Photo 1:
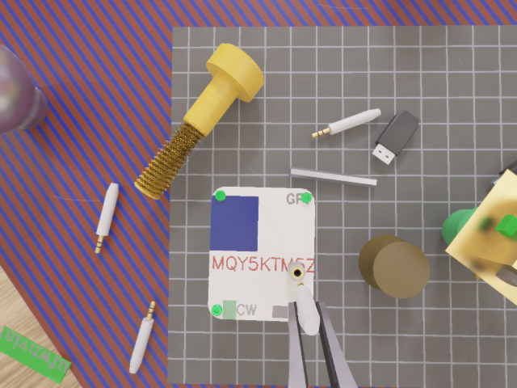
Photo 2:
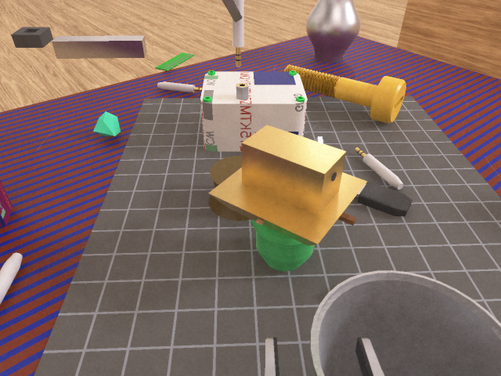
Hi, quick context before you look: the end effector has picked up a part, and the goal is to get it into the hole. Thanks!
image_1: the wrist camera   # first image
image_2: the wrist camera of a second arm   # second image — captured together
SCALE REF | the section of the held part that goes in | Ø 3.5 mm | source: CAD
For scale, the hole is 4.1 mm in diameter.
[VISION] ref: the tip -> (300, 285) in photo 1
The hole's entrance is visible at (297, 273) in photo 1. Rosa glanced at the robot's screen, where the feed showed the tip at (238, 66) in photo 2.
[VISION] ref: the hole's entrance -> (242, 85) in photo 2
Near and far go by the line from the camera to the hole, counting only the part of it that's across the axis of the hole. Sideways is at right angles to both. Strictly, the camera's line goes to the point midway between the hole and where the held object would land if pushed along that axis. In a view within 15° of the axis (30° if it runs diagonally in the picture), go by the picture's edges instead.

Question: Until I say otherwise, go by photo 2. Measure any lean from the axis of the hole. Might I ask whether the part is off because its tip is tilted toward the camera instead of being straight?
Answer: Yes
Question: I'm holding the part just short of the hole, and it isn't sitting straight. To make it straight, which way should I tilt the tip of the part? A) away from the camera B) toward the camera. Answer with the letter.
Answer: A
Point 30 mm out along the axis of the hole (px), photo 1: (305, 289)
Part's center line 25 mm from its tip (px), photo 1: (304, 301)
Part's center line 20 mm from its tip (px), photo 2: (238, 36)
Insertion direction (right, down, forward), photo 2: [-0.01, 0.79, 0.61]
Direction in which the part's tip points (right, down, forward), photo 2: [-0.02, 0.83, 0.56]
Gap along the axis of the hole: 14 mm
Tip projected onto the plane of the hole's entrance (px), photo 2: (238, 85)
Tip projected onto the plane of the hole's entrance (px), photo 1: (297, 278)
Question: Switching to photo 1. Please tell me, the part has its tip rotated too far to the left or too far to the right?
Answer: Too far to the right.
